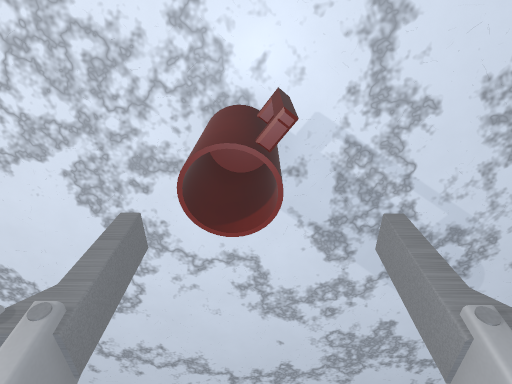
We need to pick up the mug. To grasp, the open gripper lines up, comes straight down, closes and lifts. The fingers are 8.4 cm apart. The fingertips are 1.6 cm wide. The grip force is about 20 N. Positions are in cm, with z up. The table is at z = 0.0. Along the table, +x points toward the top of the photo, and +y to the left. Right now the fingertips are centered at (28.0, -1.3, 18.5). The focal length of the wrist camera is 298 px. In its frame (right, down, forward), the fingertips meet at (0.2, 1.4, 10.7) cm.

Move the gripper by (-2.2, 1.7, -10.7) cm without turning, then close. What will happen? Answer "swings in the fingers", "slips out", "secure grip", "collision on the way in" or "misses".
secure grip
